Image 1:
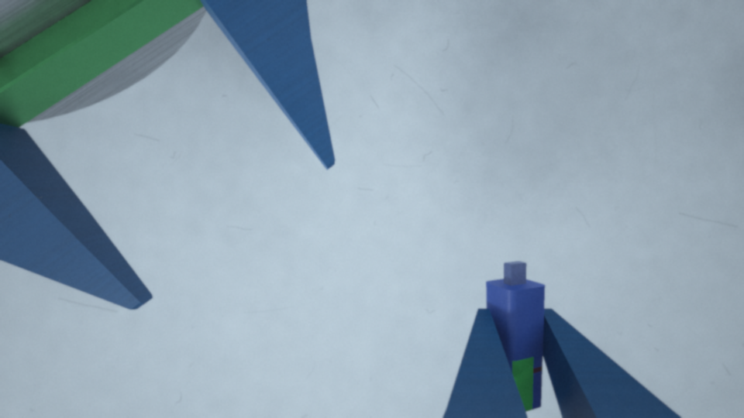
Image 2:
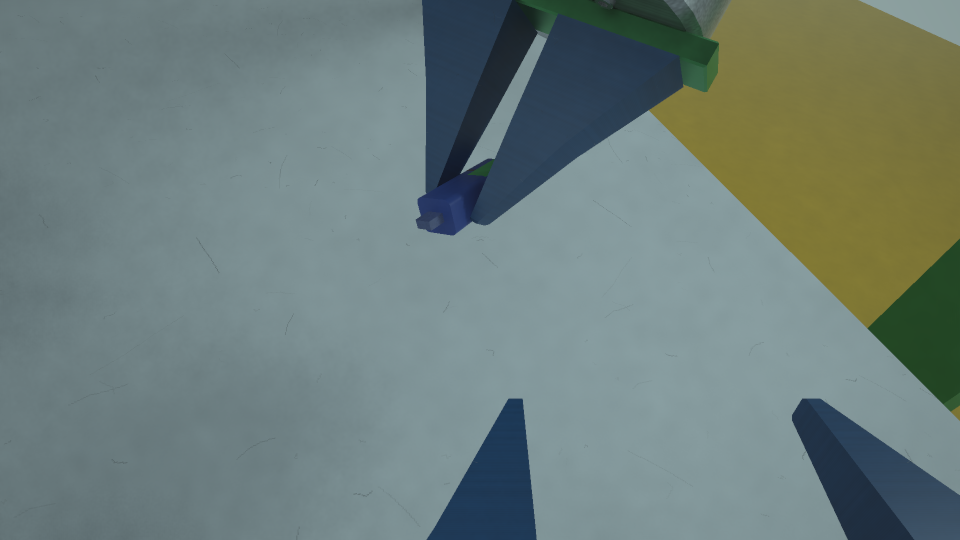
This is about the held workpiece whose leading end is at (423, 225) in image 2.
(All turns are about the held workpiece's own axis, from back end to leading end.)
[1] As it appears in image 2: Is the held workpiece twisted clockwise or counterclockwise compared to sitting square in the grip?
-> Counterclockwise
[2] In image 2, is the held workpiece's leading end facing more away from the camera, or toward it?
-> Toward
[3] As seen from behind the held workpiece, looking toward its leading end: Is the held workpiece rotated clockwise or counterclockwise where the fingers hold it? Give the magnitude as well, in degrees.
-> Clockwise, 23 deg
